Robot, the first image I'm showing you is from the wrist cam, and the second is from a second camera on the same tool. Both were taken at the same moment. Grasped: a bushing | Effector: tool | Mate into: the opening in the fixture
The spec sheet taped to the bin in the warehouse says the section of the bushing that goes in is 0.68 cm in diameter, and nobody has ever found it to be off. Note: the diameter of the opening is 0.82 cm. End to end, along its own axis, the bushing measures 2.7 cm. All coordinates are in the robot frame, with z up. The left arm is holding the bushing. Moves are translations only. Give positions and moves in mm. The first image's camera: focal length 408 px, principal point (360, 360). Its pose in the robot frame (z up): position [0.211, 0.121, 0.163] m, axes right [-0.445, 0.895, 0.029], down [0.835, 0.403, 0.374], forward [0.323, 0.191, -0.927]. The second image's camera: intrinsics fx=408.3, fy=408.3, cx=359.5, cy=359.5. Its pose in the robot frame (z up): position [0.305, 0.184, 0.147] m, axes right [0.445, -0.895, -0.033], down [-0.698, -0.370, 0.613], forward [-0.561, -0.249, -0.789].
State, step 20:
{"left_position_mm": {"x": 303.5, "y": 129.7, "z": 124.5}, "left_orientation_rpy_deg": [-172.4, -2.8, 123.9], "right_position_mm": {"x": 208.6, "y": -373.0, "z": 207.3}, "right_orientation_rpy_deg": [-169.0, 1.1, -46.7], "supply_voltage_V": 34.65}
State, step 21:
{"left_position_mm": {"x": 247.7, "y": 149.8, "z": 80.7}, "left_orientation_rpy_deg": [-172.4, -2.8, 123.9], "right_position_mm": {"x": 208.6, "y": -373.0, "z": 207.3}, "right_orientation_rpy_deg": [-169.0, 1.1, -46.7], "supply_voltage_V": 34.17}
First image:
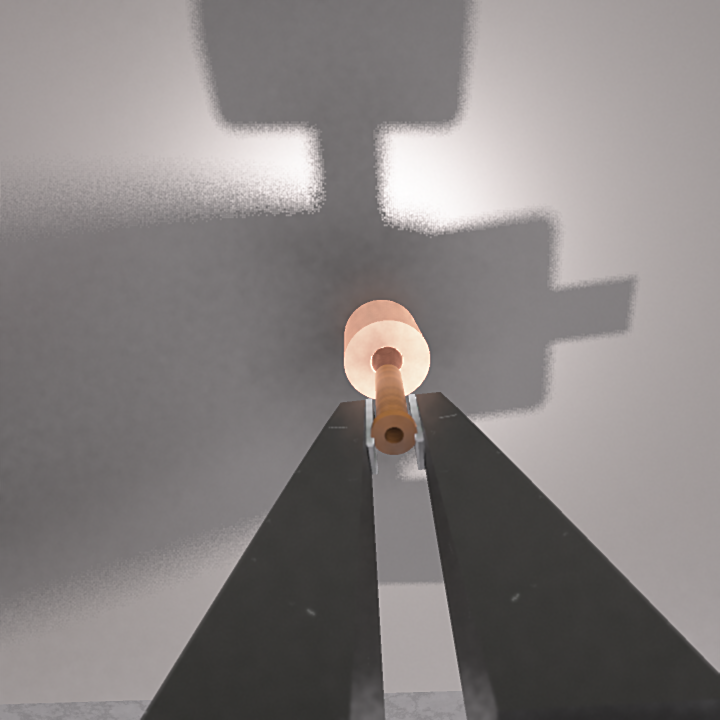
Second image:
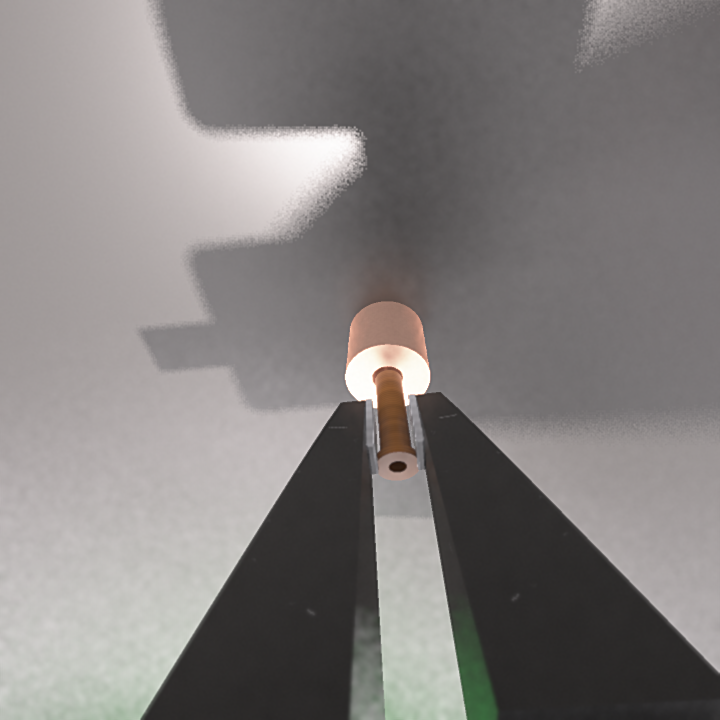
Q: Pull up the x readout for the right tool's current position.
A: 208.6

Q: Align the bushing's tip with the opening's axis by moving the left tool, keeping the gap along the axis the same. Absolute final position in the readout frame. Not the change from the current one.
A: {"x": 245.4, "y": 148.7, "z": 80.7}
